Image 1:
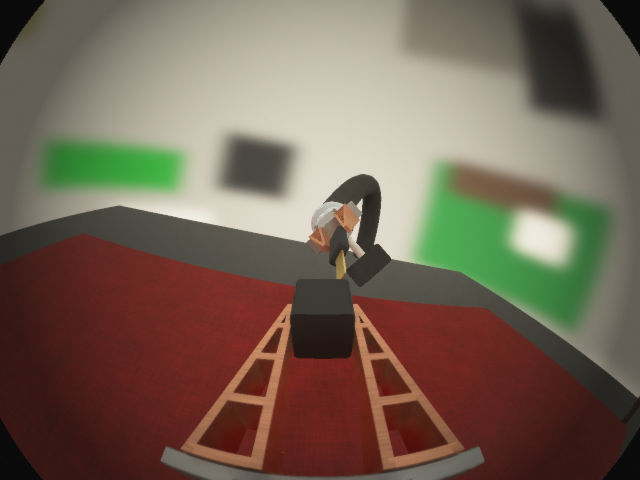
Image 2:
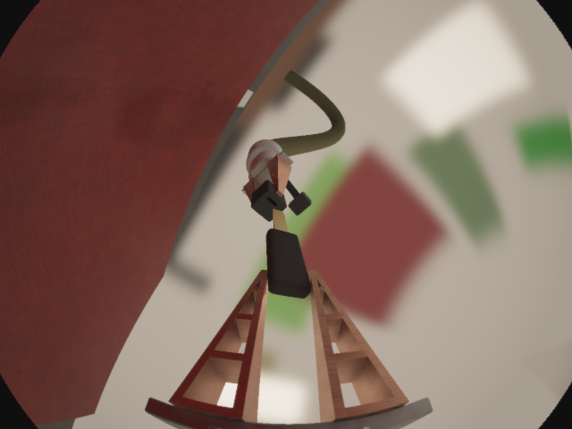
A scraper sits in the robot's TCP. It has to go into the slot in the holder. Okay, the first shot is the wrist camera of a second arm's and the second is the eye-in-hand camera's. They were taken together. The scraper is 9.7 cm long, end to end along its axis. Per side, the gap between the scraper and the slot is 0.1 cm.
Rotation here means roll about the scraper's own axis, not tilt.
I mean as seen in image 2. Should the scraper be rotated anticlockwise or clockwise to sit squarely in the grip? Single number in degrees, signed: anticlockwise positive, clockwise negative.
21.3
